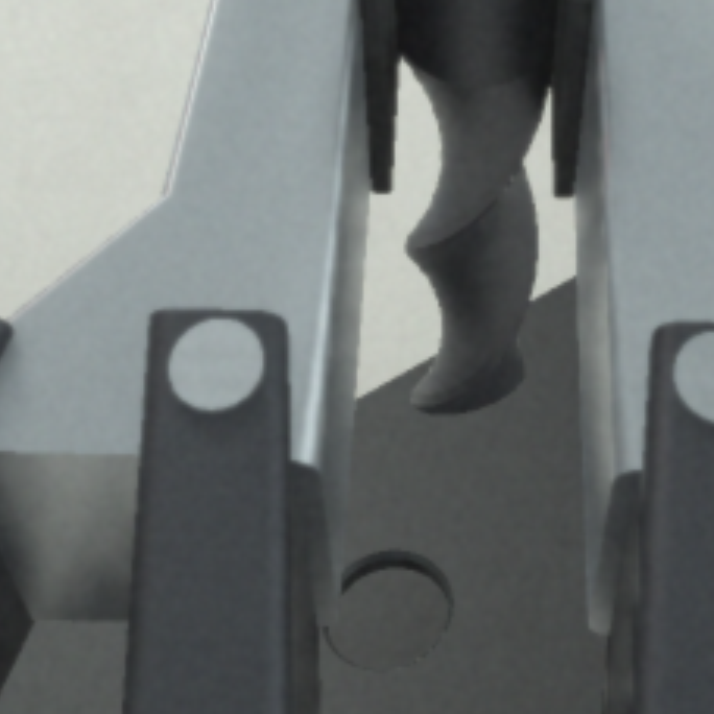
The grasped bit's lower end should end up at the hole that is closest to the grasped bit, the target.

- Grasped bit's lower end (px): x=468, y=384
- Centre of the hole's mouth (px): x=387, y=608
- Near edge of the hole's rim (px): x=393, y=664
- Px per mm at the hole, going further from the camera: 8.9
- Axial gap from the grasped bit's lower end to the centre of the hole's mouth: 27 mm
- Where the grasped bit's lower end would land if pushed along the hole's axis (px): x=494, y=579

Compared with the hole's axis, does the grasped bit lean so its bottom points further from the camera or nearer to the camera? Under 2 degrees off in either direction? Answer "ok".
Further

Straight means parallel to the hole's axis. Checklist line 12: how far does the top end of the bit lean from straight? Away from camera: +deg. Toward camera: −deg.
-20°

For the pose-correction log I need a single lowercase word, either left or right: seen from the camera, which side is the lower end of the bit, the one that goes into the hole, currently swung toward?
left

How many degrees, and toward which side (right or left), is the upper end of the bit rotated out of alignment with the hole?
3° to the right

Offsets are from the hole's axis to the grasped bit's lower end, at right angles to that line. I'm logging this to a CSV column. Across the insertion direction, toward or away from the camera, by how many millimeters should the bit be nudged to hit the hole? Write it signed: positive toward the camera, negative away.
1

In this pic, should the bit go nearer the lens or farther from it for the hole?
Nearer

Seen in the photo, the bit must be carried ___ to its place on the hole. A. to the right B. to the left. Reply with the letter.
B

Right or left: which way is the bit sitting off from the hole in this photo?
right
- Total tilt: 20 degrees
